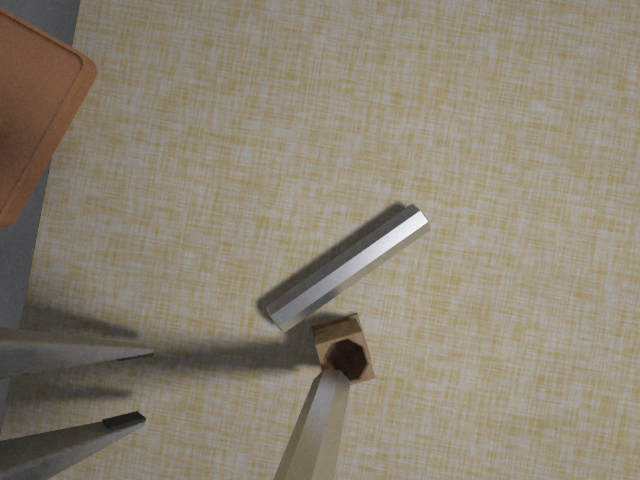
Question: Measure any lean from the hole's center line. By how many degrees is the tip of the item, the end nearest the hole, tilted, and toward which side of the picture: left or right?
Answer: 10° to the right
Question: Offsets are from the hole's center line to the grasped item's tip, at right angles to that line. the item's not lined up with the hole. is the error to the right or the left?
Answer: to the left
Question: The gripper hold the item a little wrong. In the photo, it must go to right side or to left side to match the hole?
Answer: Right side
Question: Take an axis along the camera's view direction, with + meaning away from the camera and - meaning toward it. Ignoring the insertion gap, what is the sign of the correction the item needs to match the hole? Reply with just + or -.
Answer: -
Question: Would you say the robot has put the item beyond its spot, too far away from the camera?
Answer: Yes
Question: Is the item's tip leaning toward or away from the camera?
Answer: It's leaning toward the camera.
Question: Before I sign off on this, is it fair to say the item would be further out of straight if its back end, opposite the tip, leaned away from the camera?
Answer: Yes
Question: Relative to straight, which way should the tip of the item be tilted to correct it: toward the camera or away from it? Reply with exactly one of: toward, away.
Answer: away
